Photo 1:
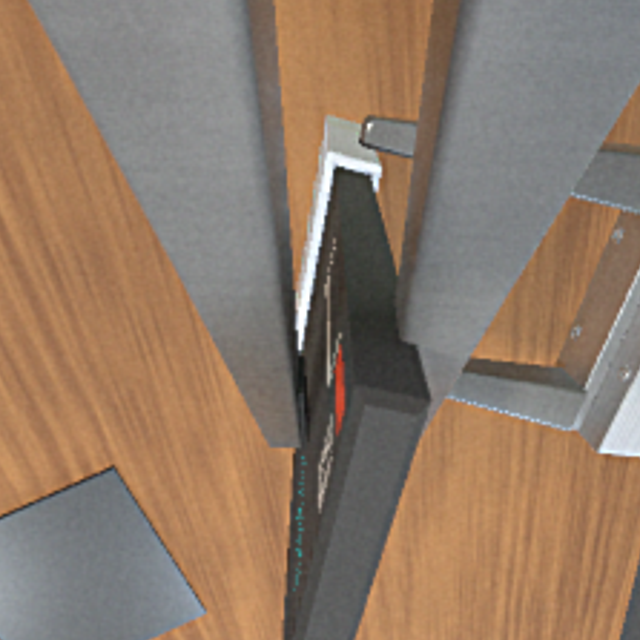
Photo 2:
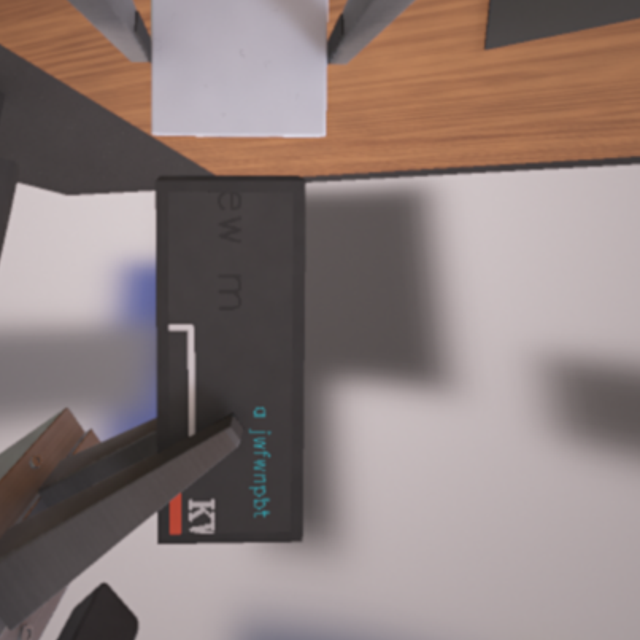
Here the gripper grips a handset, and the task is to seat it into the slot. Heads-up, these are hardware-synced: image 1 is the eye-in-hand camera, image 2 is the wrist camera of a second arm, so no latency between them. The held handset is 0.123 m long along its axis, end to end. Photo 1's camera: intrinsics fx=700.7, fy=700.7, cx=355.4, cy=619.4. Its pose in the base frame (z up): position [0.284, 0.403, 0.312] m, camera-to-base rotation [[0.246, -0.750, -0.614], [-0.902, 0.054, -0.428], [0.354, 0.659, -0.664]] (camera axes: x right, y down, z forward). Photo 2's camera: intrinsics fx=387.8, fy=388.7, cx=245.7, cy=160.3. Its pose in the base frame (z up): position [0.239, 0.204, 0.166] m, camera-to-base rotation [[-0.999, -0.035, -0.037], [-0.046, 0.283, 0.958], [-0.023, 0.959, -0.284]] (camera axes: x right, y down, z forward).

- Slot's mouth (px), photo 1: [331, 273]
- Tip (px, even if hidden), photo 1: [331, 278]
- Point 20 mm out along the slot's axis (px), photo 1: [332, 297]
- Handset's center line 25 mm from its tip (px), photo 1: [332, 311]
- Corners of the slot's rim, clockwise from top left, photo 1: [334, 165], [370, 174], [329, 365], [298, 358]
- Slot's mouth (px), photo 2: [238, 135]
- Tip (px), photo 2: [231, 175]
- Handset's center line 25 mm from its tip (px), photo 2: [231, 250]
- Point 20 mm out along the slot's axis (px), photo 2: [238, 196]
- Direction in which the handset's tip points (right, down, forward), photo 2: [0.00, -1.00, -0.04]
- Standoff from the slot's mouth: 13 mm
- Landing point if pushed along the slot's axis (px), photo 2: [231, 135]
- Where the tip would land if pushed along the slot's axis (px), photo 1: [331, 263]

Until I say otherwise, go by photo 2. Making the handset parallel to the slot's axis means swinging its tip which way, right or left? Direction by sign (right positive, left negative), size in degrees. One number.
0.3

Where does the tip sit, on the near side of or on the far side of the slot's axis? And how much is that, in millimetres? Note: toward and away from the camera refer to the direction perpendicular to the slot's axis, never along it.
Far side, 1 mm

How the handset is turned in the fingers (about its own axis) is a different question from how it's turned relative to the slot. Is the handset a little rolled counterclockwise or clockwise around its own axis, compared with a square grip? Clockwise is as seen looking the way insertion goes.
Clockwise

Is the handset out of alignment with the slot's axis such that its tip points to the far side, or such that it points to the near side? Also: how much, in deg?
Far side, 0.3°

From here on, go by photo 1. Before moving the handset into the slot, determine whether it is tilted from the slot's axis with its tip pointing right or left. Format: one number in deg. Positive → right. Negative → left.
-0.2
